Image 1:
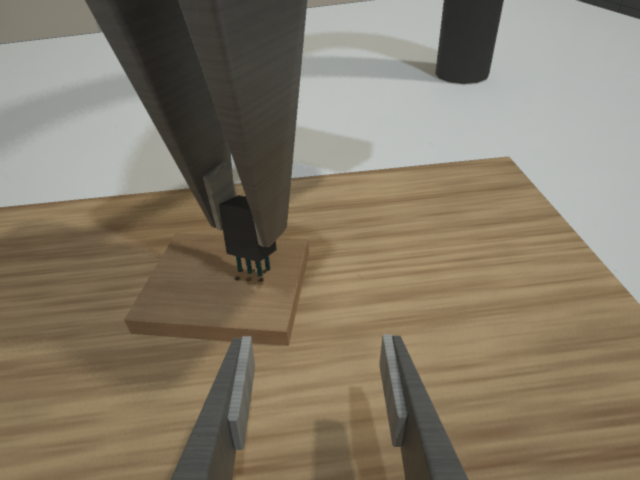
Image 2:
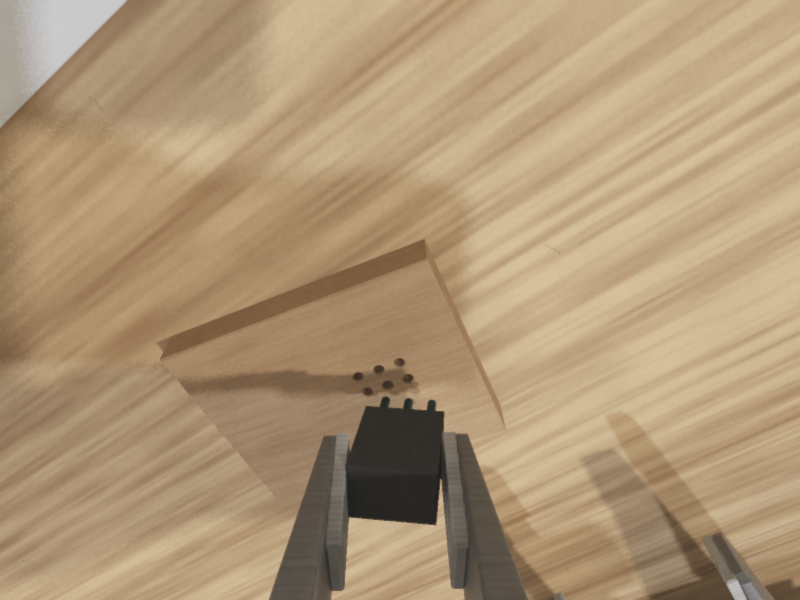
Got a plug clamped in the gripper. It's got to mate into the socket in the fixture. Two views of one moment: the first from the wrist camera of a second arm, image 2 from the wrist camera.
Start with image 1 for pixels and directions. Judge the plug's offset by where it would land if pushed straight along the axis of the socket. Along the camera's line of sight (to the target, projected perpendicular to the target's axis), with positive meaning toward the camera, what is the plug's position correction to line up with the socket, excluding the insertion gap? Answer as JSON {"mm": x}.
{"mm": -6}
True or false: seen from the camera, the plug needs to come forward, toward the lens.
False
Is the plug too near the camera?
Yes
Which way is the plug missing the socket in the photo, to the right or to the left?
It's missing it to the right.
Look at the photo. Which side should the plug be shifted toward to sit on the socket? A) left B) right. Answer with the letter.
A
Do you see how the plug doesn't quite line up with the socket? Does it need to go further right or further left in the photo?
It needs to go further left.
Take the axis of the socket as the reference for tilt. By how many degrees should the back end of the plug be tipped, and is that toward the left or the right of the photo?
4°, toward the left.
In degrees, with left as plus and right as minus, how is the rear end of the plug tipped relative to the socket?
-4°
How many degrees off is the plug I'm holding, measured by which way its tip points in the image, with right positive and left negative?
-4°
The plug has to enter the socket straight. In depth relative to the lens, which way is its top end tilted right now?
Away from the lens
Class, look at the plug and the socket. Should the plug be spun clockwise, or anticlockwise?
anticlockwise
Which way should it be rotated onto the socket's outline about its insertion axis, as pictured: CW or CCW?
CCW
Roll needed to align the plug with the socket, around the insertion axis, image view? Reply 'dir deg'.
ccw 23
